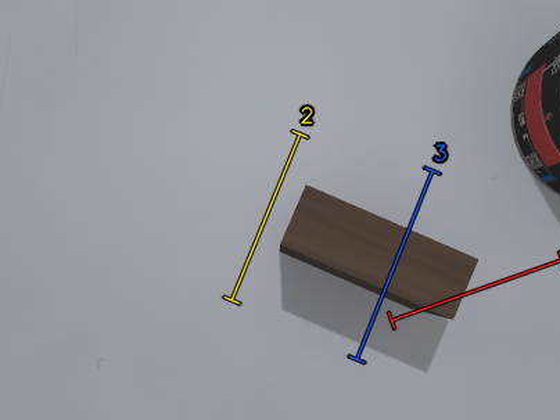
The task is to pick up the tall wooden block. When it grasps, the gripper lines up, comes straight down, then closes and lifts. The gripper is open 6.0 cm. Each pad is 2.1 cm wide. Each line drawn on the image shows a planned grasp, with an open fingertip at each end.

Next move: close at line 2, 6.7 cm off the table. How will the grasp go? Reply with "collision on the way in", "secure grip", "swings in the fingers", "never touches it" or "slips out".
secure grip
